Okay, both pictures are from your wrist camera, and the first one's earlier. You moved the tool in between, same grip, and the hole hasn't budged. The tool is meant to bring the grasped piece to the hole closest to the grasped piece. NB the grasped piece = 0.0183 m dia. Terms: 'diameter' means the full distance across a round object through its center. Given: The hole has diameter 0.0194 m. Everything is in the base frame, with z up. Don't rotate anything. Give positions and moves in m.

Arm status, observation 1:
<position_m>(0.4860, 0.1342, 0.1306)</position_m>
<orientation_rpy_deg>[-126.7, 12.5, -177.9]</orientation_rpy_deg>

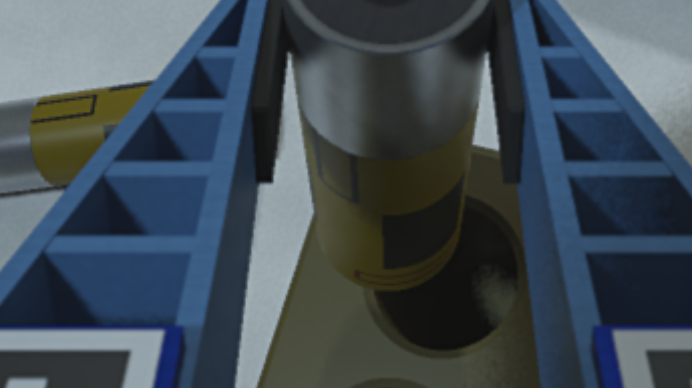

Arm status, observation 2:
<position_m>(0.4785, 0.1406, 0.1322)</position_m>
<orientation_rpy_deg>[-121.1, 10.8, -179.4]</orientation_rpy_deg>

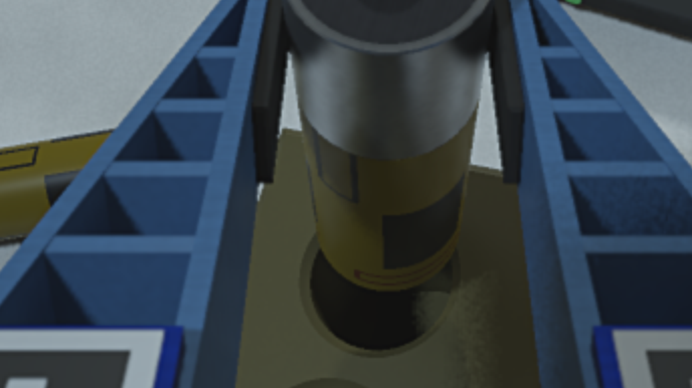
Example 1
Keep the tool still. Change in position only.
(0.0000, 0.0000, 0.0000)

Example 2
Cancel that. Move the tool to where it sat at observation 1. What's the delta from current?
(0.0075, -0.0064, -0.0016)
